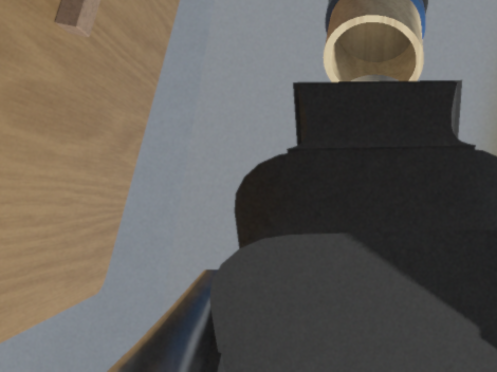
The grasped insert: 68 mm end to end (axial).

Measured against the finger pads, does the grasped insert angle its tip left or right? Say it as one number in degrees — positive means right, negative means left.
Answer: -3
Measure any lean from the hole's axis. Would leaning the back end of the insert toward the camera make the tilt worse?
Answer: Yes
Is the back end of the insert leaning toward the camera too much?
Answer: Yes
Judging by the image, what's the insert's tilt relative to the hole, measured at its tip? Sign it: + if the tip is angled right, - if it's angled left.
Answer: -3°
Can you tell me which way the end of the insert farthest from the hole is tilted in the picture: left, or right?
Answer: Right
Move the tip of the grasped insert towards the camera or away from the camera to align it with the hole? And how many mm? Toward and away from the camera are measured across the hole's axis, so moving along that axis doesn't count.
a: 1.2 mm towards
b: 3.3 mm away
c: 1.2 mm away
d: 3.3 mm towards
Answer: d
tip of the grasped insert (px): (374,112)
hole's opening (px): (373,60)
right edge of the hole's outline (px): (416,62)
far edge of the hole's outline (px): (371,95)
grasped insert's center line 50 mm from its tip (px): (381,264)
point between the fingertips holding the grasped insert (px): (386,283)
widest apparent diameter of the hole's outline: 85 px
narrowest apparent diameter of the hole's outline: 73 px
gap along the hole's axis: 19.3 mm
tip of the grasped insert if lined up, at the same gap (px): (371,100)
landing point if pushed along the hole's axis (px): (376,70)
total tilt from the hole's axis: 5°
